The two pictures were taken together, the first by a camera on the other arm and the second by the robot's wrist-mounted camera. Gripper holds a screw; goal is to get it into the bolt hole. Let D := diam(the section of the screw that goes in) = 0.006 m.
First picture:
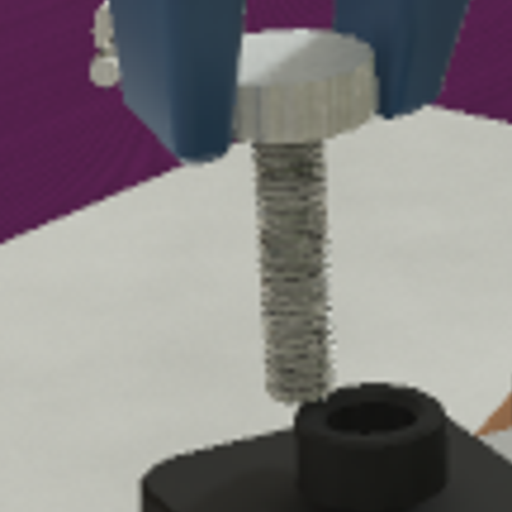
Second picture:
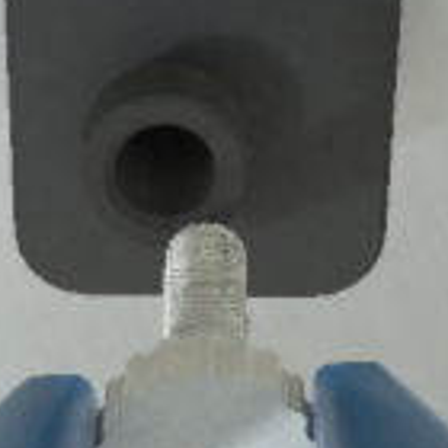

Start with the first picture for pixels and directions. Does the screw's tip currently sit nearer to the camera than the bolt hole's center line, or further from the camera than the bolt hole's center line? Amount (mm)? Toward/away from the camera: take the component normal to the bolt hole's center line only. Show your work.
The first picture: leading end at (301,390), bolt hole at (369,411)
The second picture: leading end at (205,256), bolt hole at (165,176)
Let g be the gap along the axis, d the offset away from the first picture's camera, and s the offset to the right in the first picture
s ≈ -5.5 mm
In the first picture it looks 1.9 mm out along the axis: 0.92 g + 0.4 d = 1.9
In the second picture it looks 5.8 mm out along the axis: 0.43 g + 0.82 d - 0.37 s = 5.8
Solving: g = 0.1 mm, d = 4.5 mm
So: 4.5 mm further

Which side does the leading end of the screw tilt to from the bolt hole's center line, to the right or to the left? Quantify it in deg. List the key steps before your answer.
Leading end at (301,390)
20 mm back along its center line: (289,159)
If it were straight, that would be at (289,159)
The difference has a component of 0.0 px to the right
At about 12.47 px/mm, that's 0.0 / 12.47 = 0.0 mm
Its rear end leans asin(0.0 / 20) = 0° that way
So: 0°

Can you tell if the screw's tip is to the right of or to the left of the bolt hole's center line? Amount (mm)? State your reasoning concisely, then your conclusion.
Leading end at (301,390), bolt hole at (369,411)
Gap along the axis ≈ 0.1 mm
Pushed straight in, it lands at (301,392)
Its miss has a component of 67.5 px to the left
Scale that way ≈ 12.26 px/mm
Offset = 67.5 / 12.26 = 5.5 mm
So: 5.5 mm left
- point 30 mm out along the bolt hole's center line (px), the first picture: (354,55)
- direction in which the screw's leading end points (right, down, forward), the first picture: [0.07, 0.93, 0.37]
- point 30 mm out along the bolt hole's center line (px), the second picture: (158,391)
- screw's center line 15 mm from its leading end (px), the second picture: (205,359)
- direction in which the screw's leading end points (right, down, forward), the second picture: [0.00, -0.58, 0.82]
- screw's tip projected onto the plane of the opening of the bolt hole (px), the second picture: (205,255)
